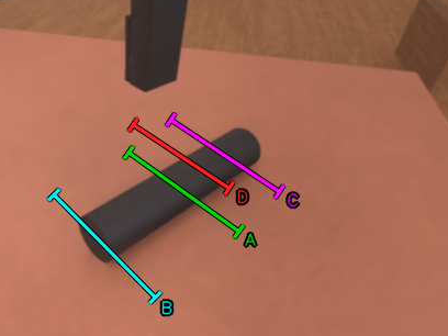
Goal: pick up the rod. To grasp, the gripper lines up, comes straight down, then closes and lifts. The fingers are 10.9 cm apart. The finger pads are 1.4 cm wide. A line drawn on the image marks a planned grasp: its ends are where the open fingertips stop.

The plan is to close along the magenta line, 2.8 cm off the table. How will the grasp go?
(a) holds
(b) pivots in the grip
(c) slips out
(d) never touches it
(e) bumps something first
c
